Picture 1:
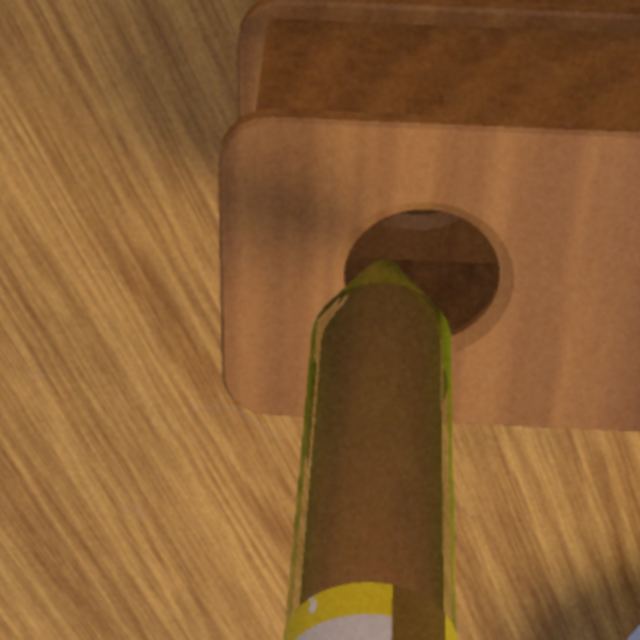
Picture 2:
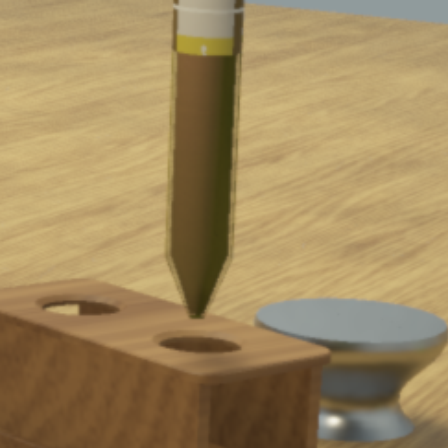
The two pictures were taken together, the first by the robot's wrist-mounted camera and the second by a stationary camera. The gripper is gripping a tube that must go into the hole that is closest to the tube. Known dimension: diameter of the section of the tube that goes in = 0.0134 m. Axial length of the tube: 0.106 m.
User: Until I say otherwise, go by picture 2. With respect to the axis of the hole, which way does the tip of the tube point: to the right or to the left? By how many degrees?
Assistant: 0°
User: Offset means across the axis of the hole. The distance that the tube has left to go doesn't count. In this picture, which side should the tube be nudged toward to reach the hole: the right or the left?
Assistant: It should be nudged toward the right.
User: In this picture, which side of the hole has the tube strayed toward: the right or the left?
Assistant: It has strayed toward the left.
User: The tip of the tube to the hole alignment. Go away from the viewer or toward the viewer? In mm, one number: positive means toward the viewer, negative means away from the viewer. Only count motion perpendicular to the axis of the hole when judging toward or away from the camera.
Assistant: -7
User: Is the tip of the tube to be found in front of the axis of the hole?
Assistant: Yes
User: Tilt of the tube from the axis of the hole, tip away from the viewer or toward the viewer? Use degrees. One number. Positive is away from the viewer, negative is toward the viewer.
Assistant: +1
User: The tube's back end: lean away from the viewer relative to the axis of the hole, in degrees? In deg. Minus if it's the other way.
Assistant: -1
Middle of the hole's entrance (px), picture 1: (421, 283)
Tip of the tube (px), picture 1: (383, 273)
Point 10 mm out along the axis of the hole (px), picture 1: (422, 339)
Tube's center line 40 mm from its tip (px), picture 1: (373, 537)
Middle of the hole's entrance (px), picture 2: (200, 341)
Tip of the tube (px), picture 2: (196, 317)
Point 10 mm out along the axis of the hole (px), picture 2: (202, 292)
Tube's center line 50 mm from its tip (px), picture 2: (206, 63)
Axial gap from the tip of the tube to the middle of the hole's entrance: 6 mm
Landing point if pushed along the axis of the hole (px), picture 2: (195, 349)
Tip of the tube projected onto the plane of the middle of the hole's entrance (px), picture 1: (383, 238)
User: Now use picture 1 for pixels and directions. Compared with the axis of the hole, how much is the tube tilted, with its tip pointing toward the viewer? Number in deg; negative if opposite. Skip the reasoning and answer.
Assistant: -1
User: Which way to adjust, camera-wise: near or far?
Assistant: Far.
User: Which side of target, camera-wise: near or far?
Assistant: Near.
